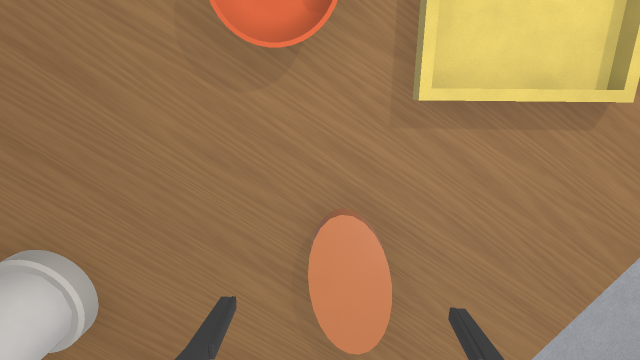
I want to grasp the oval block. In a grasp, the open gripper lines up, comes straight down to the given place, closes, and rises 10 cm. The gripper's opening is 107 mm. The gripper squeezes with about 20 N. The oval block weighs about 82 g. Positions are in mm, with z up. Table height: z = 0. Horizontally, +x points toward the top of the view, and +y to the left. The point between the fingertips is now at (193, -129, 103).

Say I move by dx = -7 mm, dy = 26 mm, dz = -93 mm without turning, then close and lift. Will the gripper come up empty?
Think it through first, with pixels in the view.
Open fingertips: (237, 236) and (373, 242)
Their height above the table: 10 mm
Way in: a finger hits the oval block at (375, 248).
Answer: Yes

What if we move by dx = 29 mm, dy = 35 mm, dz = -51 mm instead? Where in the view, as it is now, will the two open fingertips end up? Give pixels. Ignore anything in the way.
(200, 212) and (369, 220)

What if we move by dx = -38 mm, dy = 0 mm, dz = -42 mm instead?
(257, 313) and (420, 321)
